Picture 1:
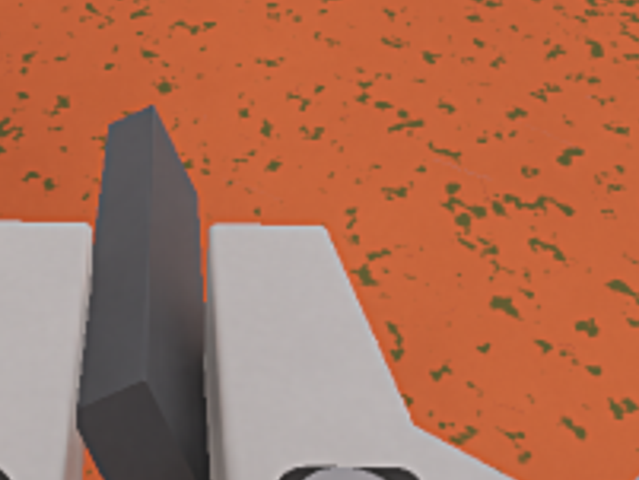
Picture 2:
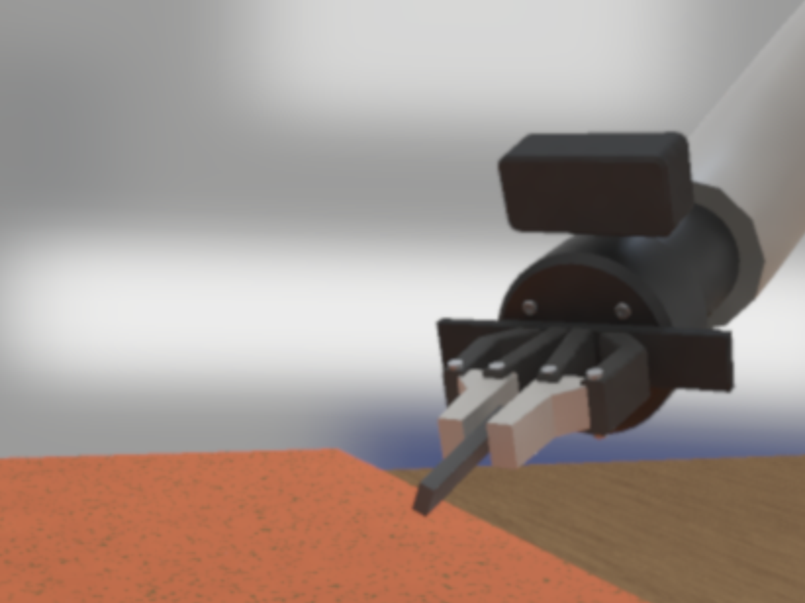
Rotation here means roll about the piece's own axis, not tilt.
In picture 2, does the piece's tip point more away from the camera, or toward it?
Toward
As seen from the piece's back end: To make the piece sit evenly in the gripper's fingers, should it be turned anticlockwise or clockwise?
Clockwise
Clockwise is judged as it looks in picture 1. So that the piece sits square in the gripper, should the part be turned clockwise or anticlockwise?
Clockwise
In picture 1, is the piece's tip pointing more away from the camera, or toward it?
Away
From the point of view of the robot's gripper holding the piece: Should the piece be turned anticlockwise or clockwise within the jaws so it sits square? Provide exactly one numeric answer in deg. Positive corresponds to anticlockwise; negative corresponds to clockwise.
-26.1
